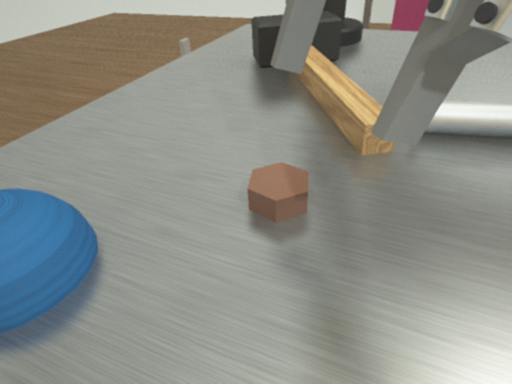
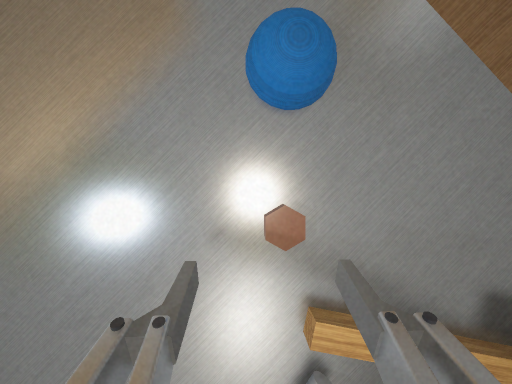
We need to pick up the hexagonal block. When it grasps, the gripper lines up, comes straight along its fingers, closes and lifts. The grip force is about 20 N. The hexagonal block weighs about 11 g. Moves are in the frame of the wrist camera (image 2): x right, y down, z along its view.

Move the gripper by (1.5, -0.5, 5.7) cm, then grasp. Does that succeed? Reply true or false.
true

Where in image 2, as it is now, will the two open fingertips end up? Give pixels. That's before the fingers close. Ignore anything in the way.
(234, 241) and (329, 240)

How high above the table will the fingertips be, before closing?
0.8 cm

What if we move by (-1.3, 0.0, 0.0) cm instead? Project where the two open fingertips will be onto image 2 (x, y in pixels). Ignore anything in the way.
(173, 273) and (313, 271)

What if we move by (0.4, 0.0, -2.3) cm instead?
(192, 292) and (364, 289)
